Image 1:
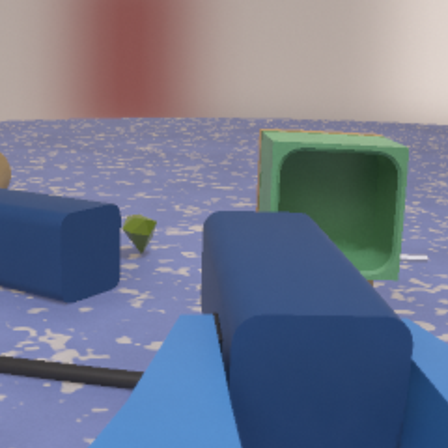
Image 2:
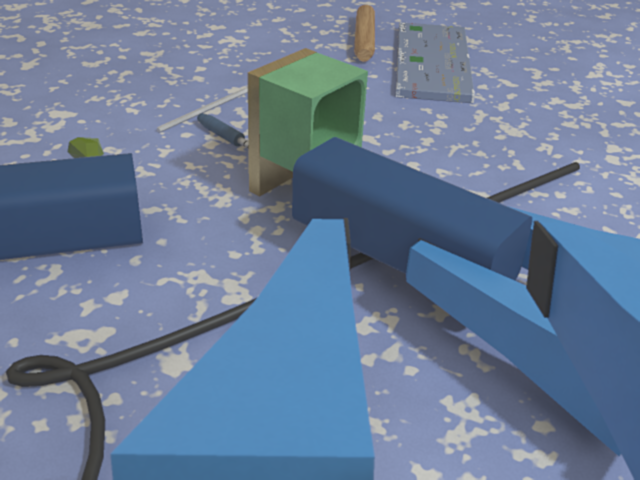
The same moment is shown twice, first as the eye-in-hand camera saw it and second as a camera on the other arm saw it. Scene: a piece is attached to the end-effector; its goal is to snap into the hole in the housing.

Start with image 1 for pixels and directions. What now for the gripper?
Move the piece 23 mm right and 15 mm up in the image. Then guide it straight in.
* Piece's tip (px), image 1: (258, 267)
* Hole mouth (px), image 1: (338, 212)
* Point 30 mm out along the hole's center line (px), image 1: (361, 235)
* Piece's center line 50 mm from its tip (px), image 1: (284, 325)
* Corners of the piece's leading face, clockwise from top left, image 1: (203, 210), (317, 213), (310, 322), (200, 320)
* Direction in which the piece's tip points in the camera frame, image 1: [-0.01, -0.33, 0.94]
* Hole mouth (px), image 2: (338, 124)
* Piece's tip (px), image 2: (315, 178)
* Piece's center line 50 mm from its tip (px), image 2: (414, 222)
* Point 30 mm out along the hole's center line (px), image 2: (394, 148)
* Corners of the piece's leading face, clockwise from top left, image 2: (293, 160), (339, 133), (336, 194), (291, 224)
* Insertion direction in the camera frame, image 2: [-0.77, -0.40, 0.50]
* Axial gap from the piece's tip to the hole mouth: 6 mm
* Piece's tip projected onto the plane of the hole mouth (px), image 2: (304, 173)
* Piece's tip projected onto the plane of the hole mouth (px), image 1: (256, 261)
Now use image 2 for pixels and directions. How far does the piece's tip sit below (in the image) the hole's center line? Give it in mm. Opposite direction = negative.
25
